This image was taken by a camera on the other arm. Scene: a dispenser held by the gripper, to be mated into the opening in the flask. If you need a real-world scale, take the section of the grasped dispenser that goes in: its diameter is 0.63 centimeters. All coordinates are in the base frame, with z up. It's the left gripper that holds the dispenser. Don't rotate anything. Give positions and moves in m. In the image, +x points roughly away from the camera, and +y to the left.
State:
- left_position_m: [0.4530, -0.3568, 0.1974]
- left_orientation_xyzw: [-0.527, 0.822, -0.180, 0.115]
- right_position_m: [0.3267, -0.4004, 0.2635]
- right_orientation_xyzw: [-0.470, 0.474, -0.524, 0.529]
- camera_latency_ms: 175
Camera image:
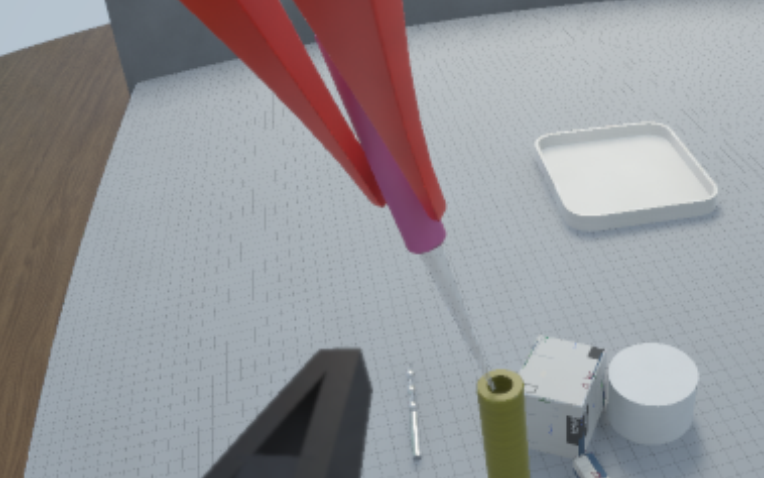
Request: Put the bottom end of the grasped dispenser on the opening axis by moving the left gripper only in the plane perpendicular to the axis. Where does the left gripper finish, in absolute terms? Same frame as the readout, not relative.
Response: [0.4557, -0.3585, 0.1974]
